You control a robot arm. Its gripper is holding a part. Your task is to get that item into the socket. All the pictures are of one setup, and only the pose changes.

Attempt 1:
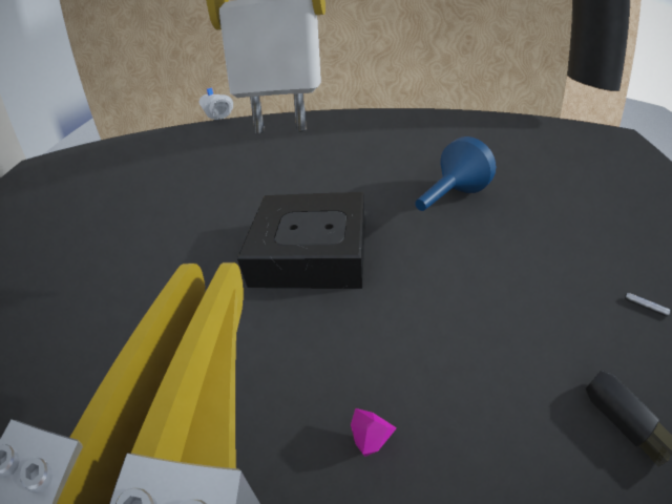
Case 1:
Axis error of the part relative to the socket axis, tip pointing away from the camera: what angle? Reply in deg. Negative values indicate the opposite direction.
-2
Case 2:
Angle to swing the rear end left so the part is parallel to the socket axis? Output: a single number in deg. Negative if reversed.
3
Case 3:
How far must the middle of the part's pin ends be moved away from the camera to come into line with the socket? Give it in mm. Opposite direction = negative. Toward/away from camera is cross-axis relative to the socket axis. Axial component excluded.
2
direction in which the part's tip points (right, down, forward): [0.04, 0.78, 0.62]
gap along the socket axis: 56 mm

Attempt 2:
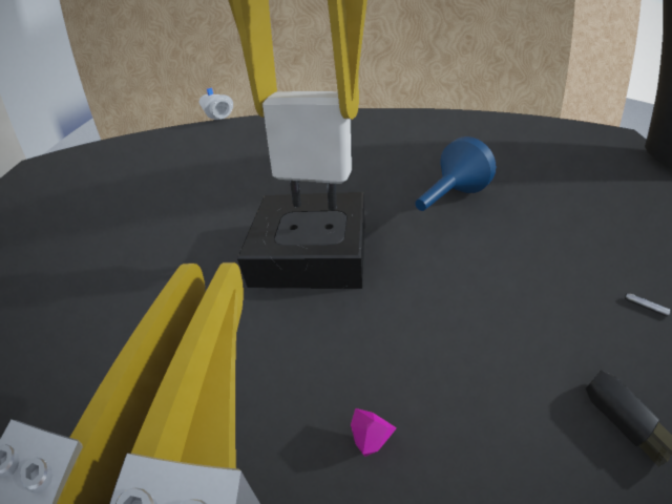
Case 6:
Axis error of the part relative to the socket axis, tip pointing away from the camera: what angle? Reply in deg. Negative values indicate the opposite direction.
-1
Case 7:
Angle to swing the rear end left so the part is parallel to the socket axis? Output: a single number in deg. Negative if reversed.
3
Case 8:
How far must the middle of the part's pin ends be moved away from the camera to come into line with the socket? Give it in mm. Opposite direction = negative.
-2
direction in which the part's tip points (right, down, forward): [0.04, 0.77, 0.63]
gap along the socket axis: 11 mm

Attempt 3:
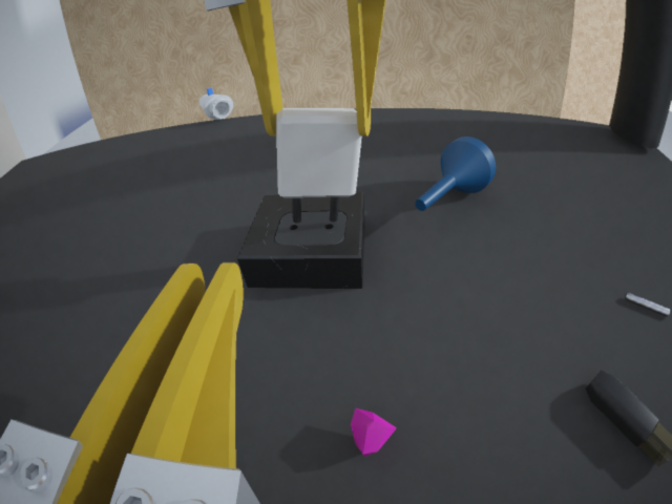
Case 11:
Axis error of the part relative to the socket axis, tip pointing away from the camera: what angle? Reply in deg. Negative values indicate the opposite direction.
1
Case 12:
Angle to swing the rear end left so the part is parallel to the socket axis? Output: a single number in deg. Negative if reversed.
8
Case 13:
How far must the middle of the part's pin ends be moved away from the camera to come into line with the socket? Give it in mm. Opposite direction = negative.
0
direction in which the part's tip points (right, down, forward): [-0.06, 0.75, 0.66]
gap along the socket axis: 4 mm

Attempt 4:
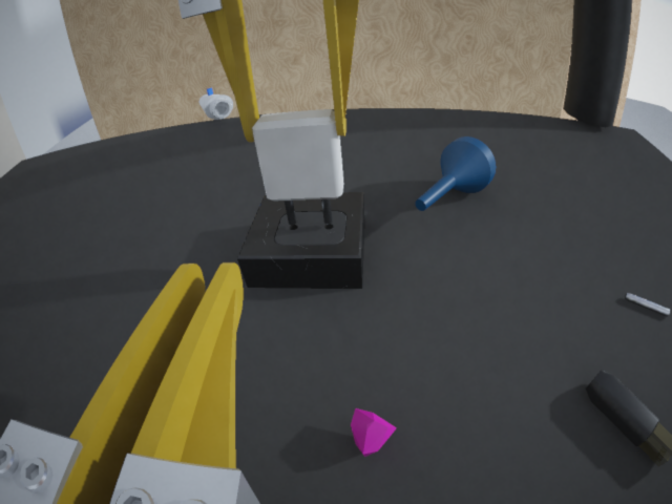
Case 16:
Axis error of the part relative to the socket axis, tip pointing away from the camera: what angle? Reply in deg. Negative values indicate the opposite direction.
0
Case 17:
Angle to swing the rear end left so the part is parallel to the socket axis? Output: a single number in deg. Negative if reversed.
0
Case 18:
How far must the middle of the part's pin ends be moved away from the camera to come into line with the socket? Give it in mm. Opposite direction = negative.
0
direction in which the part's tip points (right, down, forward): [0.08, 0.75, 0.65]
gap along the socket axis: 3 mm

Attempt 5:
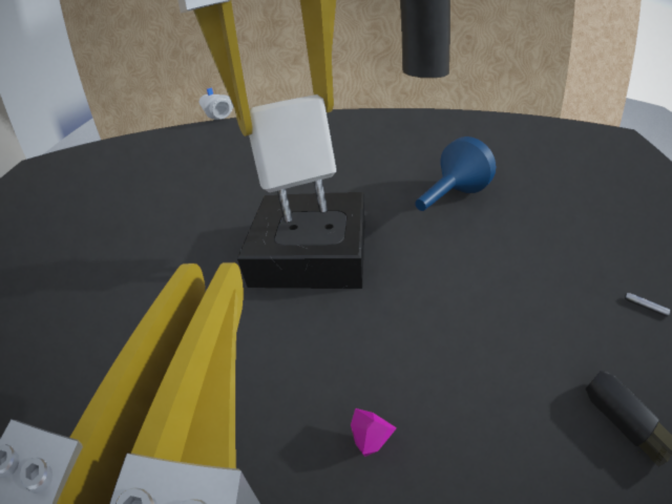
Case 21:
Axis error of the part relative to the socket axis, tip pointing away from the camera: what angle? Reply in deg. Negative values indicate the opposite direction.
-18
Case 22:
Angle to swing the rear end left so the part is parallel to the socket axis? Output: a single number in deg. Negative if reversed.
-3
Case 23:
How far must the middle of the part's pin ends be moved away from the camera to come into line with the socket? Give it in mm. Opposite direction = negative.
1
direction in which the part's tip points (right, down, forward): [0.17, 0.90, 0.40]
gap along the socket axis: 8 mm

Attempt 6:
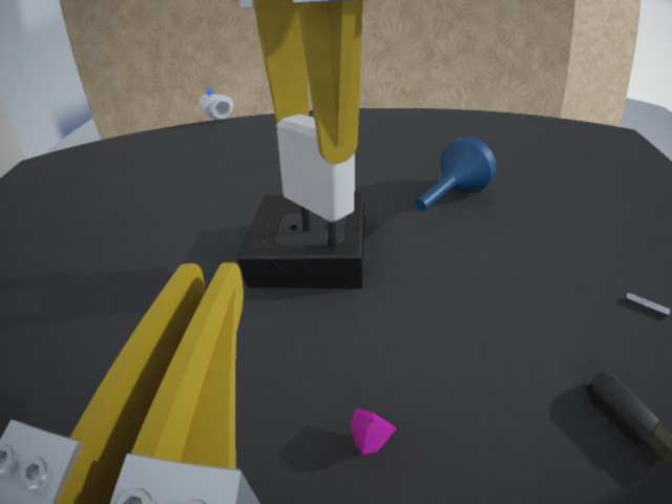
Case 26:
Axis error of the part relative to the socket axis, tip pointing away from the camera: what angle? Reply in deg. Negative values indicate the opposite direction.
-3
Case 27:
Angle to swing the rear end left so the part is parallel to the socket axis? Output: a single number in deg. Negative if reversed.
4
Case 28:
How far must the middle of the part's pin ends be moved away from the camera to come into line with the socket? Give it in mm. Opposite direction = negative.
10
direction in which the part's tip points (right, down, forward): [0.02, 0.80, 0.60]
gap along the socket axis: 0 mm

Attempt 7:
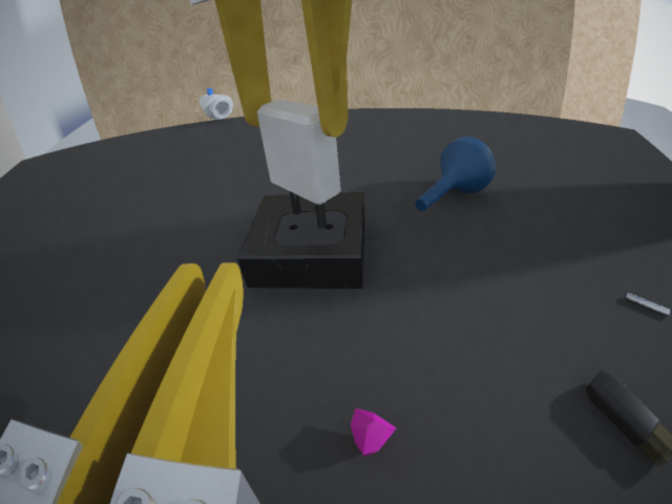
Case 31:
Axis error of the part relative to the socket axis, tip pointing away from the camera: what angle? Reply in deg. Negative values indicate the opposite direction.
0
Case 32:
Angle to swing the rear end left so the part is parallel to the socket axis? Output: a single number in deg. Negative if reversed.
0
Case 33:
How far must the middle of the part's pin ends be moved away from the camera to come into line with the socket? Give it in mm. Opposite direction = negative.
4
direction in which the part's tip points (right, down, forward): [0.08, 0.75, 0.65]
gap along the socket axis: 8 mm

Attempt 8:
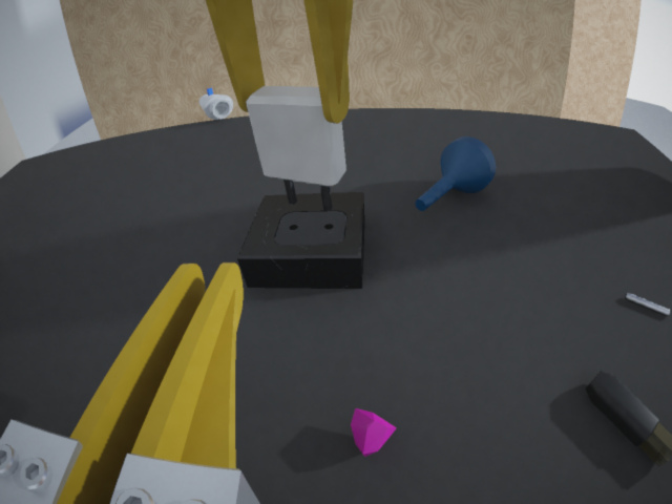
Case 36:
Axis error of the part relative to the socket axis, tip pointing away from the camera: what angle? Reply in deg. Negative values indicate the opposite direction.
5
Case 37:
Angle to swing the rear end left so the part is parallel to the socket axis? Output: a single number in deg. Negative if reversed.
-1
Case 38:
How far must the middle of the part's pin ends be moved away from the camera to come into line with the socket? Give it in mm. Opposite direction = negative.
6
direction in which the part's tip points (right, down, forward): [0.09, 0.69, 0.72]
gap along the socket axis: 17 mm
